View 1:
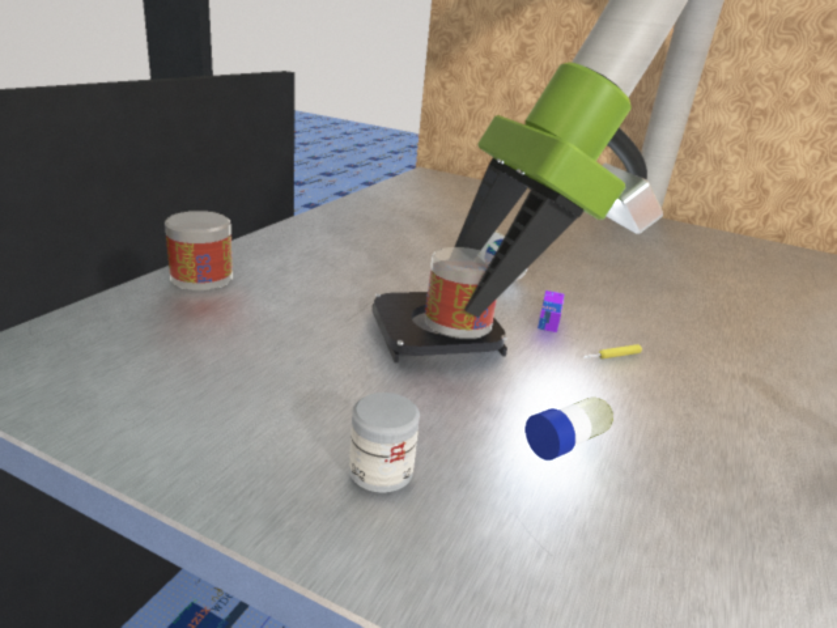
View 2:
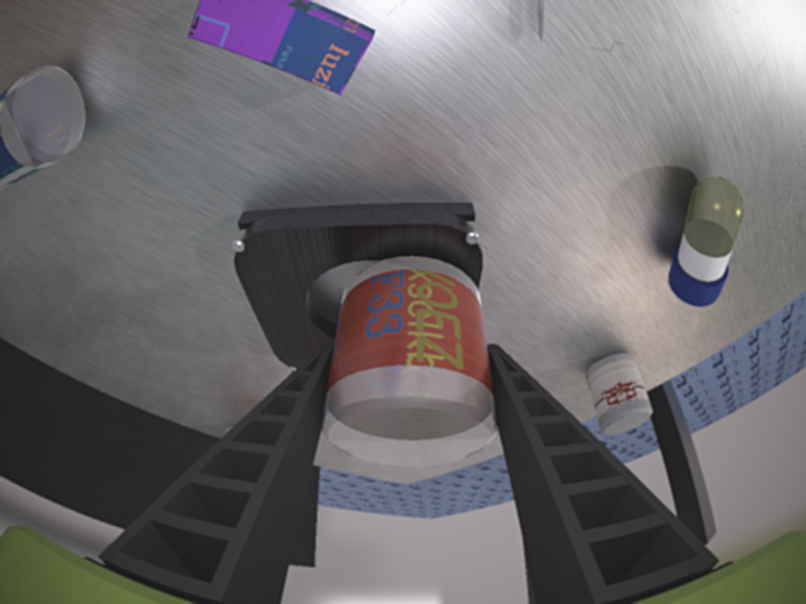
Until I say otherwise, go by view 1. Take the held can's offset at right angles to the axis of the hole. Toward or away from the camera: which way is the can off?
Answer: Toward the camera
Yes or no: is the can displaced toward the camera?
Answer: Yes
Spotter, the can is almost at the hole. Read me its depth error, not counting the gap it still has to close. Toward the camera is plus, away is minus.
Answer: +12 mm
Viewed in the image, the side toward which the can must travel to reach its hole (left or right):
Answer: Left
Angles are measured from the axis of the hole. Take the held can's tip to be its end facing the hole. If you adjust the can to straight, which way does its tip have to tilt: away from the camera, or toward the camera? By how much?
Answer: Away from the camera, 3 degrees
